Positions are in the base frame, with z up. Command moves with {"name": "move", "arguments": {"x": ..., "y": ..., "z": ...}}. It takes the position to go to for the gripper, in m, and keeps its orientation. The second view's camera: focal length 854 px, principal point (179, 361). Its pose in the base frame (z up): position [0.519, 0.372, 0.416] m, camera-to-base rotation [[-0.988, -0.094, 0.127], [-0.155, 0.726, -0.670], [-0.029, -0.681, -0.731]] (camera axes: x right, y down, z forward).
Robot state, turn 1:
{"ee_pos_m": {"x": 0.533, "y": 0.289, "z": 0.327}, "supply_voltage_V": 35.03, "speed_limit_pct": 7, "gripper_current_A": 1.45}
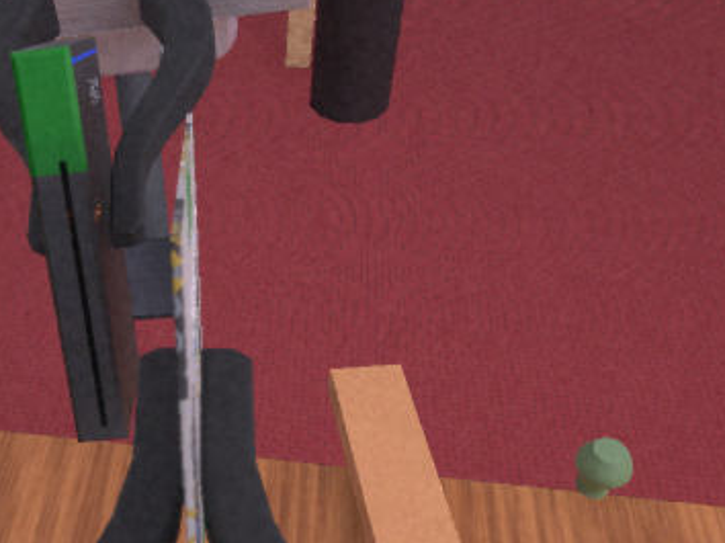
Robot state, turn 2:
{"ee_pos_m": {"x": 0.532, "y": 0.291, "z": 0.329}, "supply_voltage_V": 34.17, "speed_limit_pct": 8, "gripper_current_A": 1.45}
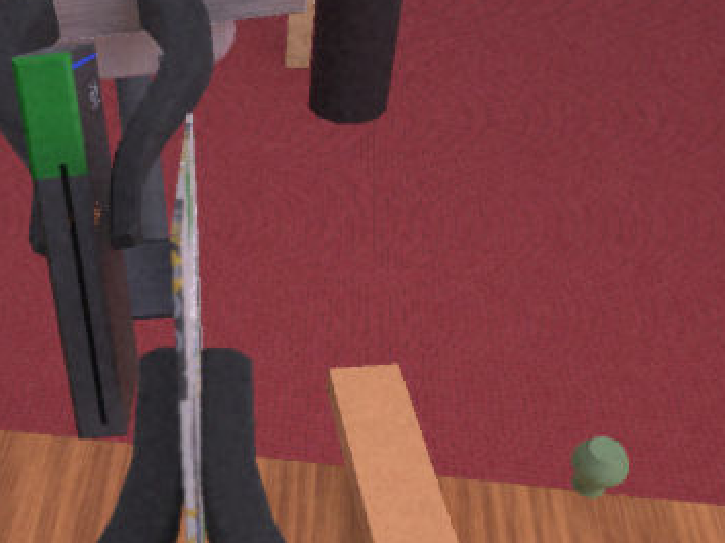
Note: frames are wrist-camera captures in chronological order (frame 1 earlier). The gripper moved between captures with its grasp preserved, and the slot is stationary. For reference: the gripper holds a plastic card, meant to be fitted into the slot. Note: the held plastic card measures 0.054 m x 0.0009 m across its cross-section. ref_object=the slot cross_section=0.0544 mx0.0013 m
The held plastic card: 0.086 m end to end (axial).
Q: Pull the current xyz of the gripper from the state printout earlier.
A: {"x": 0.532, "y": 0.291, "z": 0.329}
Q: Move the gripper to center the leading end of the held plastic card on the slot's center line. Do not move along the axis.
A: {"name": "move", "arguments": {"x": 0.553, "y": 0.298, "z": 0.320}}
